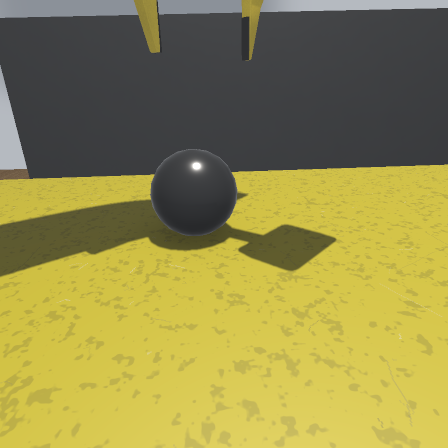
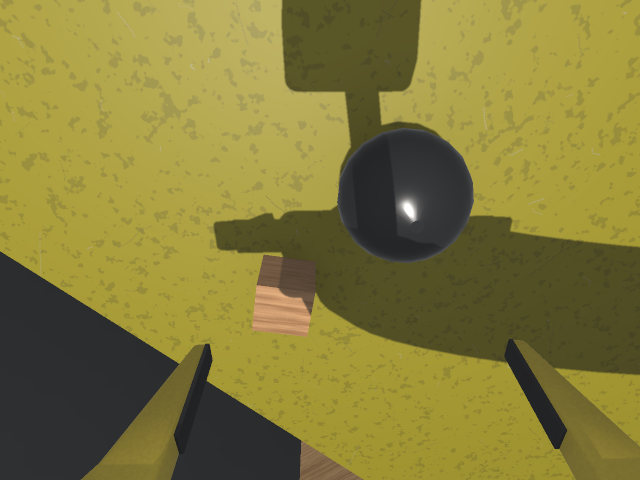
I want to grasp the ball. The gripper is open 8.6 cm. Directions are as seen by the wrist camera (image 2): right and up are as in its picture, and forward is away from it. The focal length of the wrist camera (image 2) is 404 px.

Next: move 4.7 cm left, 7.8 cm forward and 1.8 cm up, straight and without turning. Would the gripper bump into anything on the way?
No.
